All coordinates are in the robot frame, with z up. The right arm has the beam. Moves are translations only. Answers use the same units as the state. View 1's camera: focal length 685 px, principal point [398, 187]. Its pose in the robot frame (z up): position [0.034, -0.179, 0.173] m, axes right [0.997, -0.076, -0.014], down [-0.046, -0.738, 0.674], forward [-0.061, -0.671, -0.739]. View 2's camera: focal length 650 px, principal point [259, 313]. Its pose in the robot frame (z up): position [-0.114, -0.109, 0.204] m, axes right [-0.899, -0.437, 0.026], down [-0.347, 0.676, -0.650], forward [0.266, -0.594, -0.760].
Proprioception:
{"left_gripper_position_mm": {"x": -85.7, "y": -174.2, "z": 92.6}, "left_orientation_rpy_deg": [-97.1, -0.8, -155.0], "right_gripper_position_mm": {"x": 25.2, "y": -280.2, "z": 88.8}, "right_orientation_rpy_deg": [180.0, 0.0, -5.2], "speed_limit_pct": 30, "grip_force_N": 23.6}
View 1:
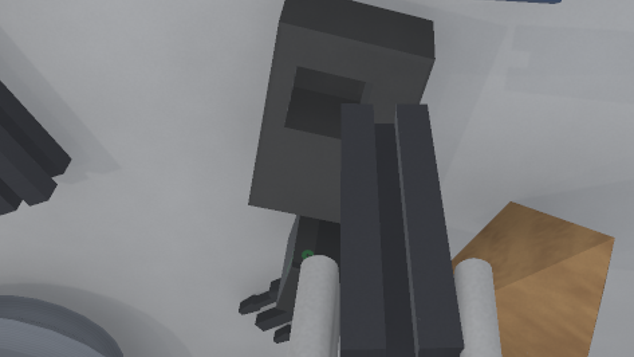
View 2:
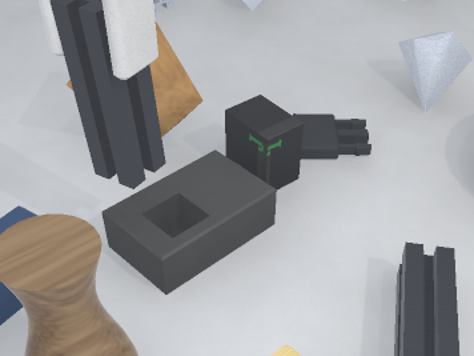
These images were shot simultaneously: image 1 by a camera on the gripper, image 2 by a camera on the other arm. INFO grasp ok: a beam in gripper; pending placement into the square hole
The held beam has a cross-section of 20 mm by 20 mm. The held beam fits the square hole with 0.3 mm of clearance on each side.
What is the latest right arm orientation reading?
[180.0, 0.0, -5.2]
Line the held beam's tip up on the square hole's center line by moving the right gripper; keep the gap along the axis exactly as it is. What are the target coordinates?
{"x": 9.1, "y": -285.0, "z": 88.8}
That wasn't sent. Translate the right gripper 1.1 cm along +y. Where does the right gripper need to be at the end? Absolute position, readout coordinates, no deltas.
{"x": 25.2, "y": -269.2, "z": 88.8}
